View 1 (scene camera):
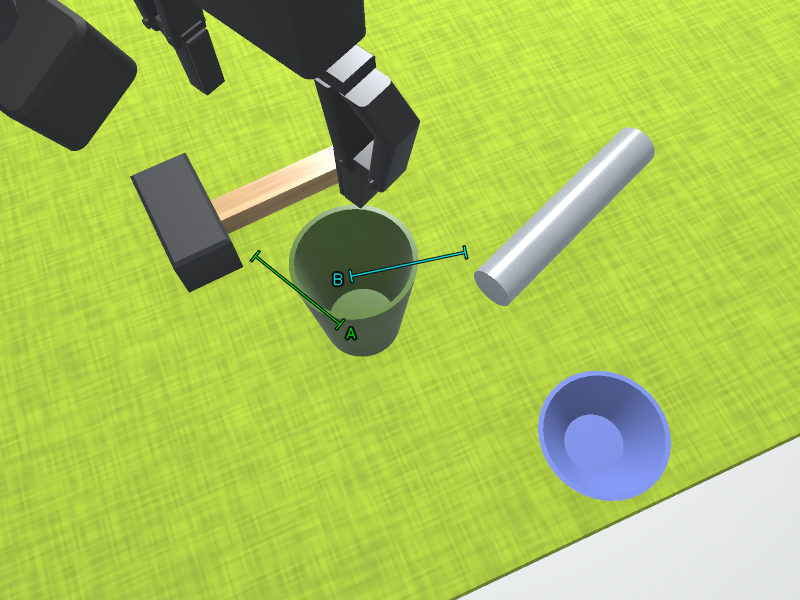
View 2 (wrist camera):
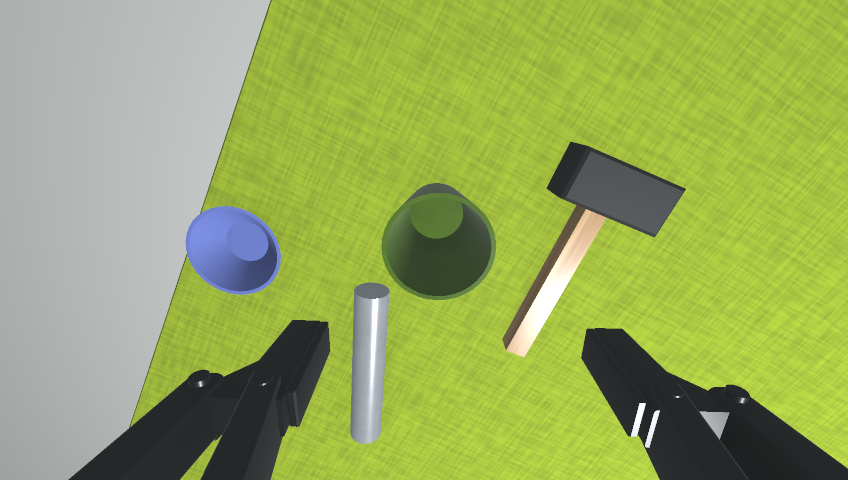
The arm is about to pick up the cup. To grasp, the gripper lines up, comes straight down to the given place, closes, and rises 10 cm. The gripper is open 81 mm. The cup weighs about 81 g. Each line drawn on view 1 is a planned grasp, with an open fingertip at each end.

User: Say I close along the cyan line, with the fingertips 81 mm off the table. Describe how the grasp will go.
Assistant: It's held firmly, and lifts cleanly.
